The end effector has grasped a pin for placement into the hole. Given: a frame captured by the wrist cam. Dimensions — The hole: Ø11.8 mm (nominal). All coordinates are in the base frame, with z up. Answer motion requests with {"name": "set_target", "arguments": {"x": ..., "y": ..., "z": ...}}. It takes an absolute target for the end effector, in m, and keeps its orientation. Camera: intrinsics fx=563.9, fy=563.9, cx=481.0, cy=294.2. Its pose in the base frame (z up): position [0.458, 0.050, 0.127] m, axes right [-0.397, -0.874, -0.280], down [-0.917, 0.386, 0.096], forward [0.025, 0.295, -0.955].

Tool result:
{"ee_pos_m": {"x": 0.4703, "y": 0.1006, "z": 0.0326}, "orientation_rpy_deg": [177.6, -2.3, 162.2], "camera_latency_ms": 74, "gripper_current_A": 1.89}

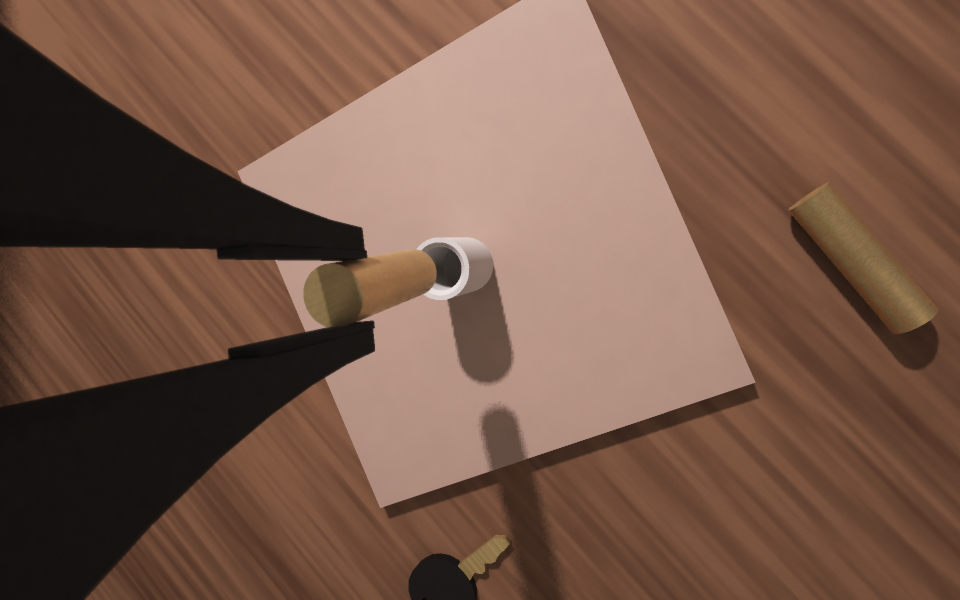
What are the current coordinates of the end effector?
{"x": 0.4703, "y": 0.1006, "z": 0.0326}

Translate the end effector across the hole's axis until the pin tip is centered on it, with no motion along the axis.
{"name": "set_target", "arguments": {"x": 0.4703, "y": 0.1006, "z": 0.0326}}
